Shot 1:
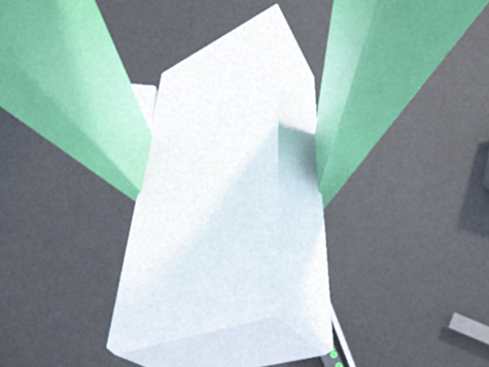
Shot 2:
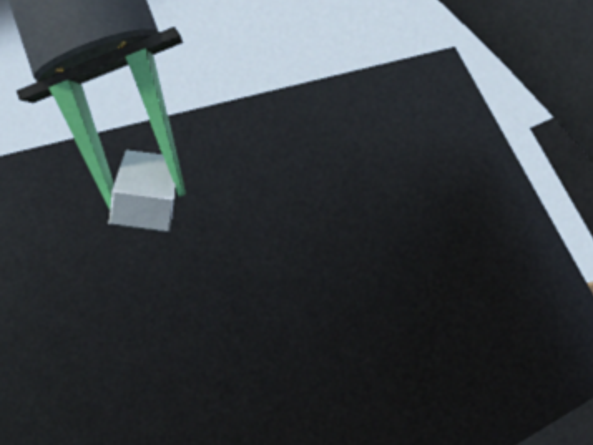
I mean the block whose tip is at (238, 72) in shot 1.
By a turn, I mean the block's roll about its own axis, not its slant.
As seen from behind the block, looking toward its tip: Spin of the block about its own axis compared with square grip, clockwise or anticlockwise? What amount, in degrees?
29° anticlockwise

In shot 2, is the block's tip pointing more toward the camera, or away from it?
Toward
